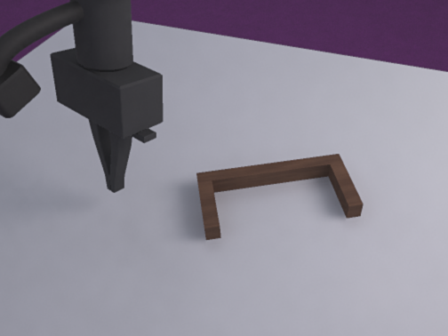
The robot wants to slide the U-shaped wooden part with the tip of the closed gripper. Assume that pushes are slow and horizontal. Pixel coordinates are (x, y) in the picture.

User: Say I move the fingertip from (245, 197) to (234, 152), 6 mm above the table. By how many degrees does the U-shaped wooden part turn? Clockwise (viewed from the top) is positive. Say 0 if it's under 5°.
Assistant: 32
